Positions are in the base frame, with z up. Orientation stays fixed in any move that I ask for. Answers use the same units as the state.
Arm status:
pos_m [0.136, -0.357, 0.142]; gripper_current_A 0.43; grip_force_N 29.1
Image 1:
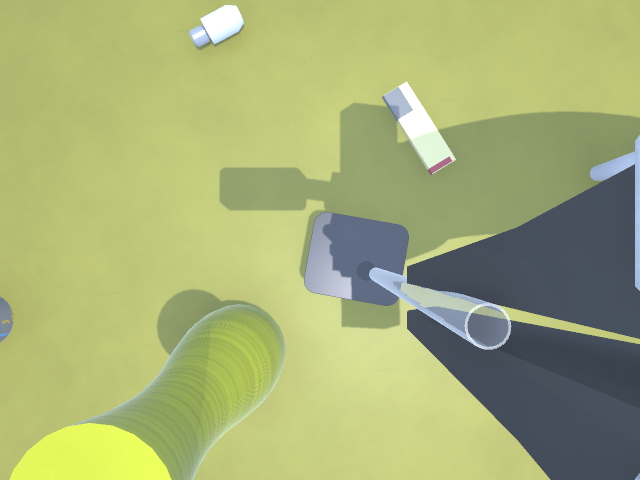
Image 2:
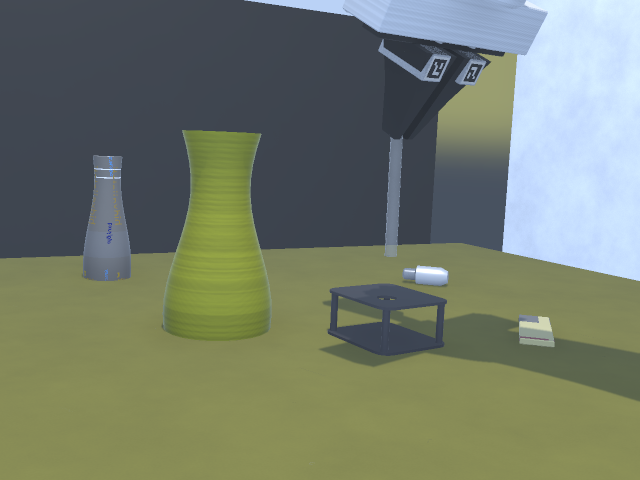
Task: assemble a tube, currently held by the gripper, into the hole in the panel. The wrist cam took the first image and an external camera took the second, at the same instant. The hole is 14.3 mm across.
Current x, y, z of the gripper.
[0.136, -0.357, 0.142]
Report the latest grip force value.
29.1 N
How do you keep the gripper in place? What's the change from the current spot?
[0.000, 0.000, 0.000]
